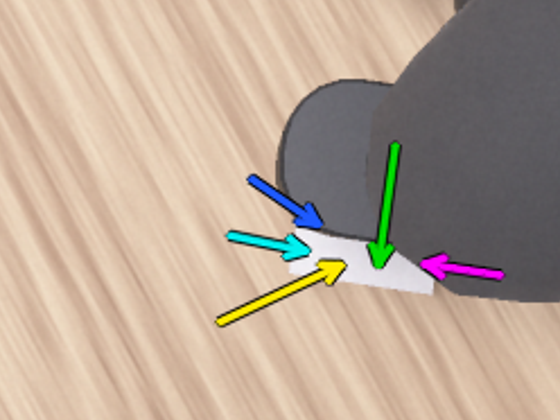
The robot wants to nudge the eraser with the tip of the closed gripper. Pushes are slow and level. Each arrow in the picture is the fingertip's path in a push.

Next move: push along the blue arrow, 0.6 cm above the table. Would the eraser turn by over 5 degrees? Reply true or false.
false
